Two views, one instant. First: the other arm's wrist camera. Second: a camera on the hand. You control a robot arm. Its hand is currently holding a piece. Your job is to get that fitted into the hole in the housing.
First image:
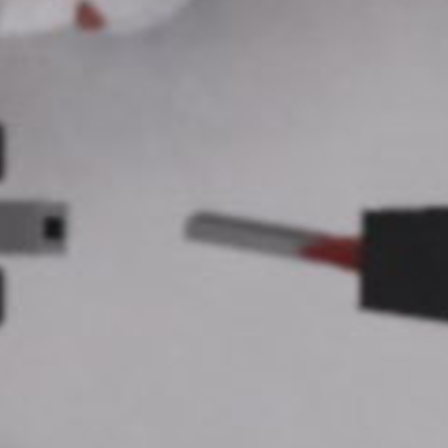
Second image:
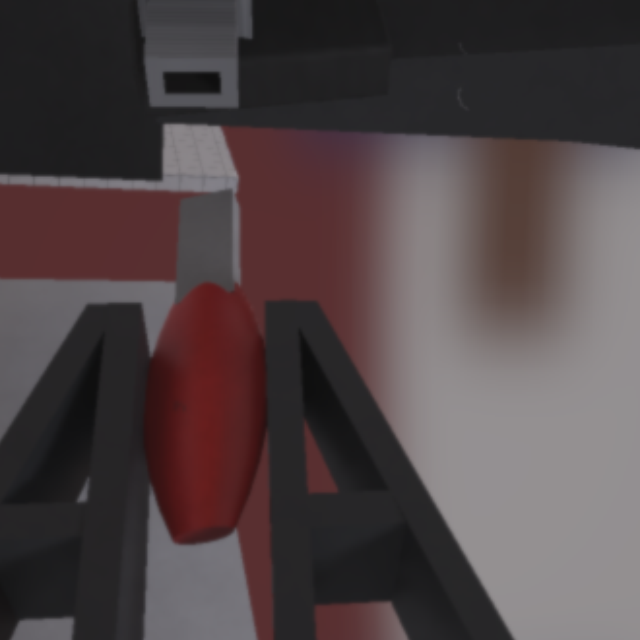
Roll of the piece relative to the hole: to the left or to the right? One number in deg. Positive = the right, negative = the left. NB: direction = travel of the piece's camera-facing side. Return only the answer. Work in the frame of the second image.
-14
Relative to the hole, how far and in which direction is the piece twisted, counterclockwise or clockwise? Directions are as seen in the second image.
It's twisted 14° counterclockwise.
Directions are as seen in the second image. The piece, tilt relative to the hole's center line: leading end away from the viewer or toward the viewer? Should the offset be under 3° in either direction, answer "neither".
Away
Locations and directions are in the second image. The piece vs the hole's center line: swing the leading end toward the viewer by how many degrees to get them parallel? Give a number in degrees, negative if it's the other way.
9
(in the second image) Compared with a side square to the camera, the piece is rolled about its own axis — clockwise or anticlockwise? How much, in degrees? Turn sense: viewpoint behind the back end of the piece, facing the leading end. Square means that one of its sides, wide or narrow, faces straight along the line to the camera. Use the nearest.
18° anticlockwise
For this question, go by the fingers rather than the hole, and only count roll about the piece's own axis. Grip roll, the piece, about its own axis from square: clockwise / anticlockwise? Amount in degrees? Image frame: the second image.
15° anticlockwise
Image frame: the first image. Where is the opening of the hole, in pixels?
(53, 228)
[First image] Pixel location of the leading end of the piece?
(191, 224)
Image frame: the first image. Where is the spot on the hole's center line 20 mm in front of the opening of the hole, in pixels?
(242, 231)
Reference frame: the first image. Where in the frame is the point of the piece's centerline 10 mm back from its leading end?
(288, 241)
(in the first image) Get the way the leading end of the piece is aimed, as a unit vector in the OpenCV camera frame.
[-0.96, -0.16, 0.21]
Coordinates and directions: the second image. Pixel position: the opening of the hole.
(192, 83)
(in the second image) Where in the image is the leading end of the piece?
(209, 202)
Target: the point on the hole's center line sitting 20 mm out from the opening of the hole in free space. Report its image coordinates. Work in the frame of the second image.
(188, 238)
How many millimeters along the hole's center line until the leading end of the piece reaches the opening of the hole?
15.1 mm
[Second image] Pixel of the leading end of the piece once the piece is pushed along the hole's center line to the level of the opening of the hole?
(211, 88)
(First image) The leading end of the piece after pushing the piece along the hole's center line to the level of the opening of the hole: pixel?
(47, 222)
